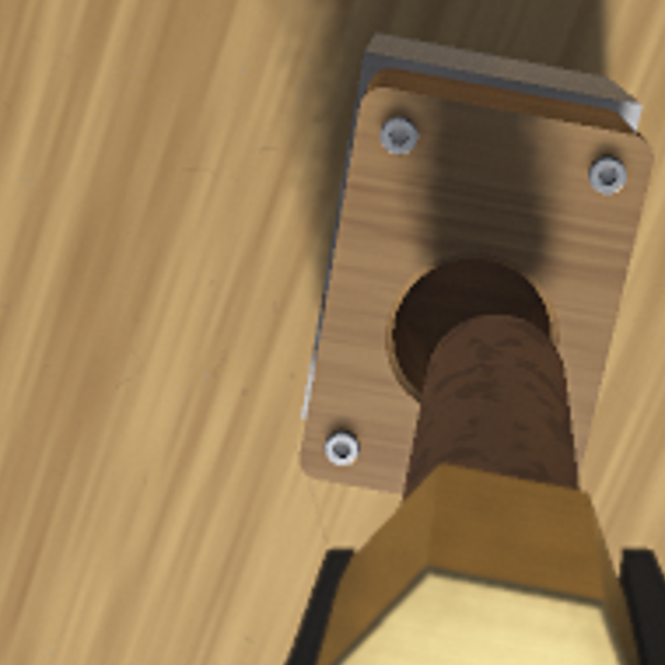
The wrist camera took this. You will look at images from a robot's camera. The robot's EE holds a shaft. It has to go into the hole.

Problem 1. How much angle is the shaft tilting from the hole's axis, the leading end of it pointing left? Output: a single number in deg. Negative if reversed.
-3.0
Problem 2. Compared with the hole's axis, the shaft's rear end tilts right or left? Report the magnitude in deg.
3.0° left
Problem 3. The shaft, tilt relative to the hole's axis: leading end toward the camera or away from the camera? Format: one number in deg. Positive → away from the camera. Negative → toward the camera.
0.8
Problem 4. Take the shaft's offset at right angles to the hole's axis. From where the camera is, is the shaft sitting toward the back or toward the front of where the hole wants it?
back
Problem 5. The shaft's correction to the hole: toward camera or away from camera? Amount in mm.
Toward camera, 2.5 mm.
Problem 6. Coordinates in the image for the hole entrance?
(472, 338)
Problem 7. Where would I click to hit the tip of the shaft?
(495, 381)
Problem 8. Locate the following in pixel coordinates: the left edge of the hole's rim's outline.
(392, 347)
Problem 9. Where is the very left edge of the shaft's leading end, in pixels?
(427, 388)
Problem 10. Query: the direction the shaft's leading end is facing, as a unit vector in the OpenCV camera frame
[0.05, -0.28, 0.96]
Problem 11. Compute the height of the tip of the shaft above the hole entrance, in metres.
0.0117
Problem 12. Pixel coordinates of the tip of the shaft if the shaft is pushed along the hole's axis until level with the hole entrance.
(492, 354)
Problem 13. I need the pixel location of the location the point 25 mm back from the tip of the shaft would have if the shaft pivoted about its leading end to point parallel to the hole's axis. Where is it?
(505, 454)
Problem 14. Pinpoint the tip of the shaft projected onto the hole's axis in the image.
(474, 364)
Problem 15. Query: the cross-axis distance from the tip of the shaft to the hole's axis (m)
0.0034
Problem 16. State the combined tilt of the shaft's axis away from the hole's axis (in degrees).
3.1
